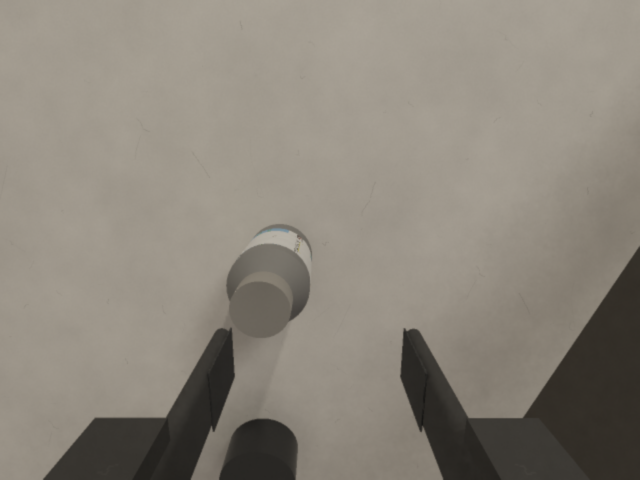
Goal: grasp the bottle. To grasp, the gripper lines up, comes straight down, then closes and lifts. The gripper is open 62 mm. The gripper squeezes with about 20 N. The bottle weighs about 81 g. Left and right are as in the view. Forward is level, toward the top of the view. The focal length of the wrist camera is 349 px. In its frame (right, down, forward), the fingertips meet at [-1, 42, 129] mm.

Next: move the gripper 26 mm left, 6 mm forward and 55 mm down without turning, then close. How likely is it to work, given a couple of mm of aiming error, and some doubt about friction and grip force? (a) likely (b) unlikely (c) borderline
a

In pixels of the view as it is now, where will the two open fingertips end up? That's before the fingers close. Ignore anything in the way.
[207, 283] and [327, 283]

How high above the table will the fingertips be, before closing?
65 mm
